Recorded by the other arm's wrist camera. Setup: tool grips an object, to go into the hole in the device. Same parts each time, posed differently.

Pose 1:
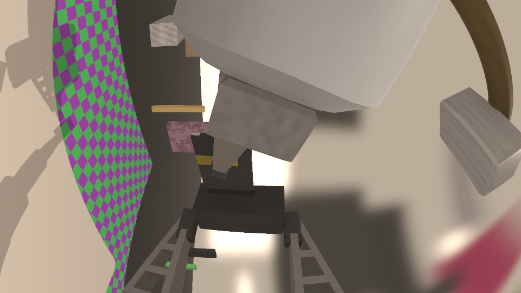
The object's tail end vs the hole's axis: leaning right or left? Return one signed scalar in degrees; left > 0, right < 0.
0

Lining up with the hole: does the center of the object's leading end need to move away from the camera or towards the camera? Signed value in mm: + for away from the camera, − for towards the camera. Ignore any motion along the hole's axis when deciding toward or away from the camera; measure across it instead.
-0.4

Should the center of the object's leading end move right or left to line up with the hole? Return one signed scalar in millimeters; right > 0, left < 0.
0.1

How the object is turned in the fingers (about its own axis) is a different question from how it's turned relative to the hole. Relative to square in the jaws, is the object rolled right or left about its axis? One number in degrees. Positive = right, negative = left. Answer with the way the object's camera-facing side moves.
0
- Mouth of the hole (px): [229, 192]

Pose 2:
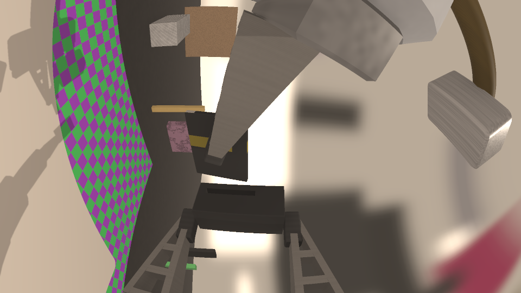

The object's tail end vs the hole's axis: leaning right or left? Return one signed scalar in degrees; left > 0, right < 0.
-3

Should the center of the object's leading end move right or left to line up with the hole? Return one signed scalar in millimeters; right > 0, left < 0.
2.3

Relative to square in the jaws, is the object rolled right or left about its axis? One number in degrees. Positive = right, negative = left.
-14
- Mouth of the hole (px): [229, 192]

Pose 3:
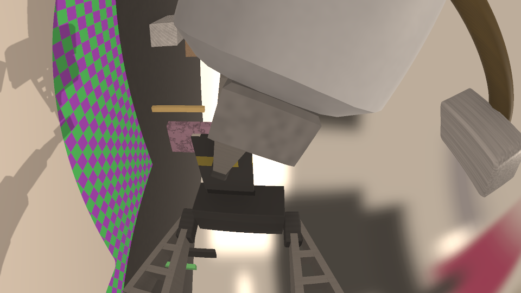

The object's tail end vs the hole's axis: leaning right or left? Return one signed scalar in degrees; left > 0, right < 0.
0

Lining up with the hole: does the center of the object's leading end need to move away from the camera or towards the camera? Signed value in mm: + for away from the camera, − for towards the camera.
0.0

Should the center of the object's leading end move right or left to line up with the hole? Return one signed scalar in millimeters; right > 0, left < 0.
0.0

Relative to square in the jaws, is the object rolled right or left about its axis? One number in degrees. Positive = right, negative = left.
0
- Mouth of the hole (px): [229, 192]
